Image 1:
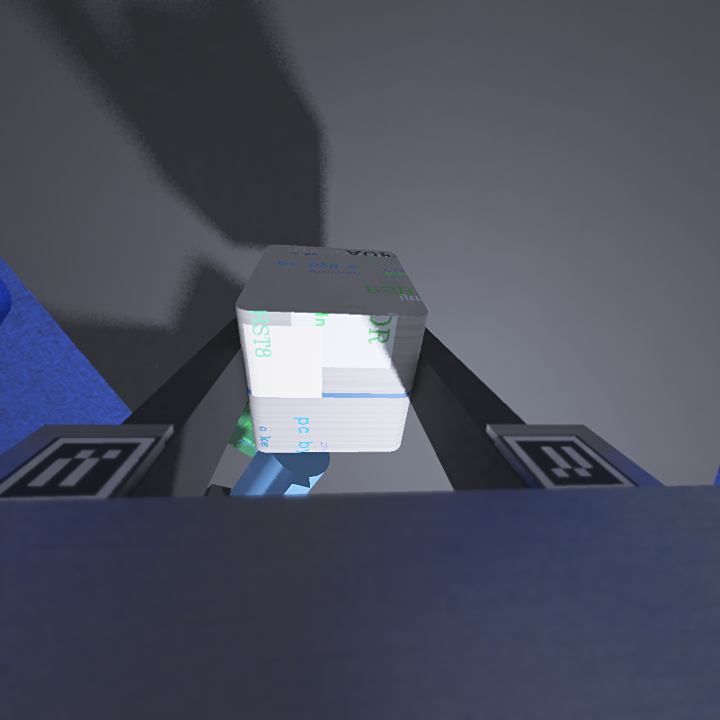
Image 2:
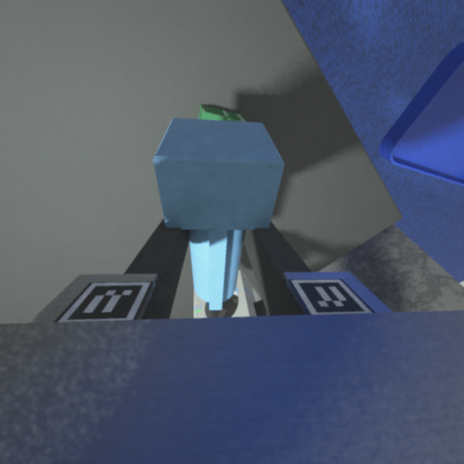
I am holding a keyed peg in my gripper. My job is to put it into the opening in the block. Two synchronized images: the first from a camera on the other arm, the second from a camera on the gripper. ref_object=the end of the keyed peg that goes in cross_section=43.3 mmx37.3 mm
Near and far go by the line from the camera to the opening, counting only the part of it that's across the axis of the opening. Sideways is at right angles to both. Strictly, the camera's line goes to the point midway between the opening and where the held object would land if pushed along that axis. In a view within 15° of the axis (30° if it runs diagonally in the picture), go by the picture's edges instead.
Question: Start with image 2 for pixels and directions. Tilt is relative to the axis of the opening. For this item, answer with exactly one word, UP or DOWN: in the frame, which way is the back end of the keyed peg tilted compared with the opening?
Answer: UP
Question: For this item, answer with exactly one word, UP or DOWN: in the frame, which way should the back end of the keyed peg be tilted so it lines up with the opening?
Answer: DOWN
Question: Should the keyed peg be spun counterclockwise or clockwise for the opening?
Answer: Counterclockwise
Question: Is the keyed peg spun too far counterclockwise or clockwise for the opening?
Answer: Clockwise
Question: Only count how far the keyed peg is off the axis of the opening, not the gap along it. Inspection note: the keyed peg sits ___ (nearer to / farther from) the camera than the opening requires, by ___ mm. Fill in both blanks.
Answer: Nearer to, 8 mm
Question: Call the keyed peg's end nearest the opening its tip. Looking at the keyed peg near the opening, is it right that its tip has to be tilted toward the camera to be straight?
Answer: Yes
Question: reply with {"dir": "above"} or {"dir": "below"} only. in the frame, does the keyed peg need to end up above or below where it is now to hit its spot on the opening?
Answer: {"dir": "below"}
